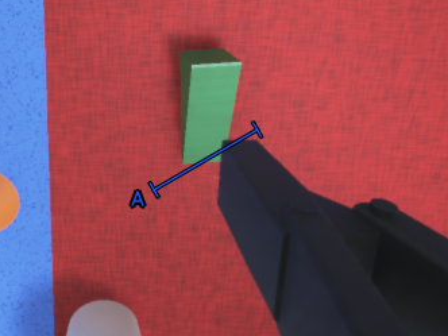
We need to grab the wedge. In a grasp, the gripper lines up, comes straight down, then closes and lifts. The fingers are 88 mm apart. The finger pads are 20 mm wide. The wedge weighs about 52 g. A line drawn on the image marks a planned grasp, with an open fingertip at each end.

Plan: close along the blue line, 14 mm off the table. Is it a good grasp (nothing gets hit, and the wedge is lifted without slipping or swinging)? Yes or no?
No
